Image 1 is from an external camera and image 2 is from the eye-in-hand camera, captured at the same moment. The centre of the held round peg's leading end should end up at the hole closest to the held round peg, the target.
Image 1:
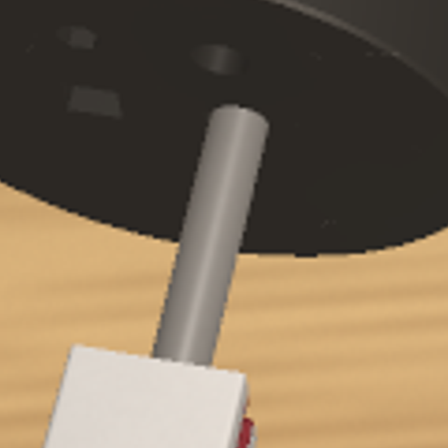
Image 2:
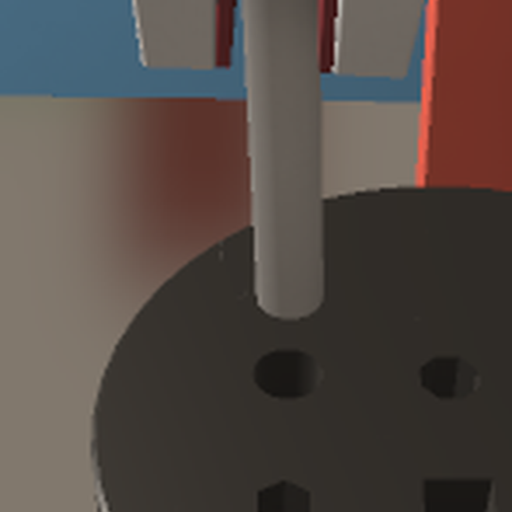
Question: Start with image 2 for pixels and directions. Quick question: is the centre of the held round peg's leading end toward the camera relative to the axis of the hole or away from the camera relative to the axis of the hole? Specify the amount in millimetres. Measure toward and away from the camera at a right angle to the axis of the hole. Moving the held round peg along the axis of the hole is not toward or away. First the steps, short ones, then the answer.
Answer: Image 2: tip at [290, 295], hole at [287, 373]
Image 1: tip at [239, 121], hole at [220, 59]
Let g be the gap along the axis, d the offset away from image 2's camera, and s the offset to the right in image 2
s ≈ 0.1 mm
In image 2 it looks 6.2 mm out along the axis: 0.7 g + 0.72 d = 6.2
In image 1 it looks 5.0 mm out along the axis: 0.9 g - 0.08 d + 0.43 s = 5.0
Solving: g = 5.8 mm, d = 3.0 mm
Answer: away, 3.0 mm
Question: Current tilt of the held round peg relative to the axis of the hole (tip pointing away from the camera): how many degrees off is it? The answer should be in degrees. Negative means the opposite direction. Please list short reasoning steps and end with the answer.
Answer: If it were straight, the held round peg would be seen about 47° from end-on
It's seen about 47° from end-on
Its back end leans 47 - 47 = 0°
Answer: 0
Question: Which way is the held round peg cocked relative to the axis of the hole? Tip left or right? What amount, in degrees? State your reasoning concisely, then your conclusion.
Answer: Tip at [290, 295]
20 mm back along its center line: [283, 87]
If it were straight, that would be at [294, 87]
The difference has a component of 10.6 px left
At about 14.21 px/mm, that's 10.6 / 14.21 = 0.7 mm
Its back end leans asin(0.7 / 20) = 2° that way, so its tip points right
Answer: right, 2°
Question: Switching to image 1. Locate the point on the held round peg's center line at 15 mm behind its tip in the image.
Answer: [203, 271]
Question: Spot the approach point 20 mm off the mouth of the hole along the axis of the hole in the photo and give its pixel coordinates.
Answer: [170, 260]
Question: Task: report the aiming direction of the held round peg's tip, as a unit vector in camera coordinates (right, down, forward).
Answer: [0.16, -0.79, 0.60]
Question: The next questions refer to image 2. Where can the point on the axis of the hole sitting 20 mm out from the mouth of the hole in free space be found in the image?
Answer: [291, 177]
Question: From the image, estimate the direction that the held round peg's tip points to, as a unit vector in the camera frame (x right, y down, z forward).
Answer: [0.03, 0.73, 0.69]
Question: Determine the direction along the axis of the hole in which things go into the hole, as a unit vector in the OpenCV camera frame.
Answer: [0.00, 0.73, 0.69]
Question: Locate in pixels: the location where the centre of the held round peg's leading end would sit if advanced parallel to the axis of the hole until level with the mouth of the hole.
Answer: [289, 347]
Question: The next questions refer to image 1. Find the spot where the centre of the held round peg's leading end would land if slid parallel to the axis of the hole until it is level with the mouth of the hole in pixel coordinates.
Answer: [253, 65]
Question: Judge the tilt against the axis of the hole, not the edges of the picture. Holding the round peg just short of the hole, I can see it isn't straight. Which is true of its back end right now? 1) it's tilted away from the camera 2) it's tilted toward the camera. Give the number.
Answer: 2
